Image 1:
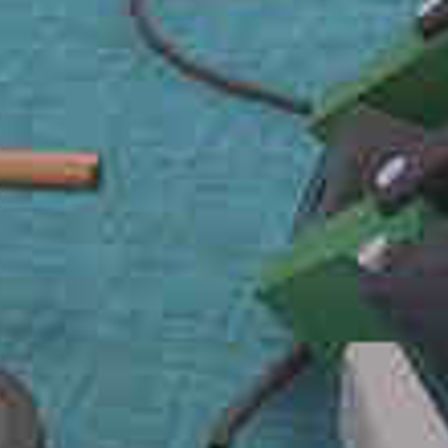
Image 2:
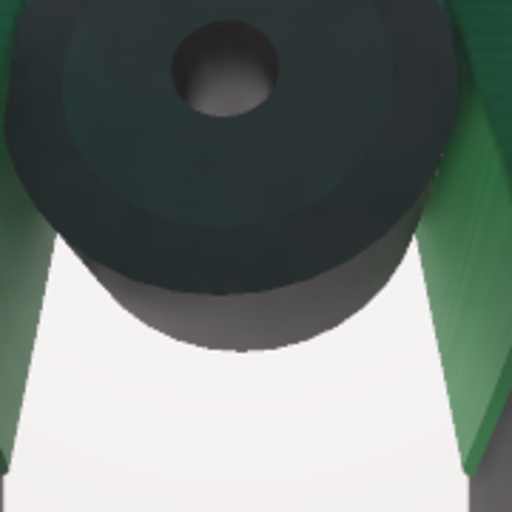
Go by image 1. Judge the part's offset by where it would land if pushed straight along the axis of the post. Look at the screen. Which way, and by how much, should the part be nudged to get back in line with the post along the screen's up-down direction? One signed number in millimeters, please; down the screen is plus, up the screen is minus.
-2.2 mm
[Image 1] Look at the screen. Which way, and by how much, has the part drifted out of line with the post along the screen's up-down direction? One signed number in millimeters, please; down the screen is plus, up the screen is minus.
+2.2 mm
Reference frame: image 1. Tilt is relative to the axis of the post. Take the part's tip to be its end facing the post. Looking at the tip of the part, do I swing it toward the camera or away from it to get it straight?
Away
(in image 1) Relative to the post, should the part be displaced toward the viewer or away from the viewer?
Away from the viewer
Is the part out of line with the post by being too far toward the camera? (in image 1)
Yes
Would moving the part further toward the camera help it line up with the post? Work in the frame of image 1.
No
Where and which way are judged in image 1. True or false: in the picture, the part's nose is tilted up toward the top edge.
True
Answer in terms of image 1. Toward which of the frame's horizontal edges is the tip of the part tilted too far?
Toward the top edge
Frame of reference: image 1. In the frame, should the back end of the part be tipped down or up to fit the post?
up
